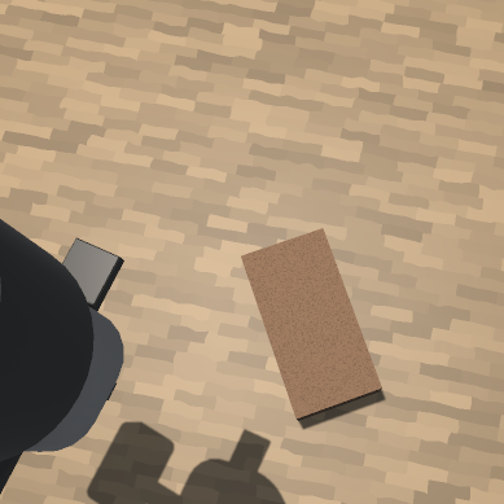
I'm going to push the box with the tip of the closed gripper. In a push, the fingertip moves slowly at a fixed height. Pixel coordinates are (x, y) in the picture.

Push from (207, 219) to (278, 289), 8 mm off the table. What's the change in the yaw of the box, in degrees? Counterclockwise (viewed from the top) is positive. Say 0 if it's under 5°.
0
